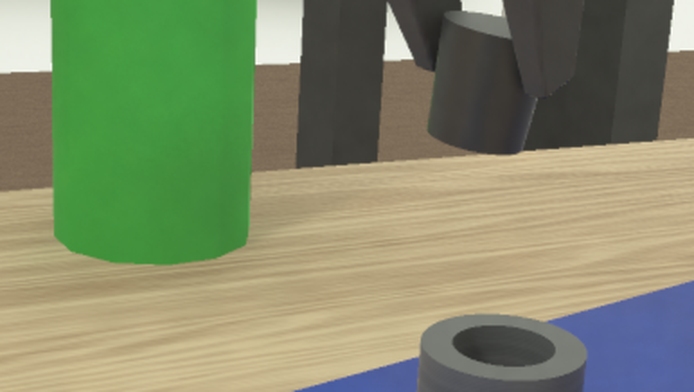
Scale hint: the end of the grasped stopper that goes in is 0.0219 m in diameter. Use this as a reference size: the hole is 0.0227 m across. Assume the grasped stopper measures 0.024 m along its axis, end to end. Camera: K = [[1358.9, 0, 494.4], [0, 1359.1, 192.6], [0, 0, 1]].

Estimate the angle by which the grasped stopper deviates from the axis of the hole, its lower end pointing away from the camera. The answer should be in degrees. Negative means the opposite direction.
+0.5
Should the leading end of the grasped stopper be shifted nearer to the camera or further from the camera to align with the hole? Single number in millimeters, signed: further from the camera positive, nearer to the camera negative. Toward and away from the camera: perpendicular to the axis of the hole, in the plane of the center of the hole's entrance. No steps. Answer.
-1.0
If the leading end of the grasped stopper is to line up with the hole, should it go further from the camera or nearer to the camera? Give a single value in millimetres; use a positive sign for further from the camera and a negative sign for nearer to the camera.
-1.0
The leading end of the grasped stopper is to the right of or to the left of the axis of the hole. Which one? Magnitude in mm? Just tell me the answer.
left, 10.1 mm
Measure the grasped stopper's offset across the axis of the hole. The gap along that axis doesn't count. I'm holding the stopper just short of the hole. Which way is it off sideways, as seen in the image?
Left.
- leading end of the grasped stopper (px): (475, 138)
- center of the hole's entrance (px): (504, 345)
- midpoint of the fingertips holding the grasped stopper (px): (494, 75)
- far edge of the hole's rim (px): (504, 325)
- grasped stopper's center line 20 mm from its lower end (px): (495, 46)
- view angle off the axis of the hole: 67.3°
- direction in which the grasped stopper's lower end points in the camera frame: [-0.21, 0.93, 0.29]
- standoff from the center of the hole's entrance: 45.2 mm
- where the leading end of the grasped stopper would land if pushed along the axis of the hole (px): (458, 339)
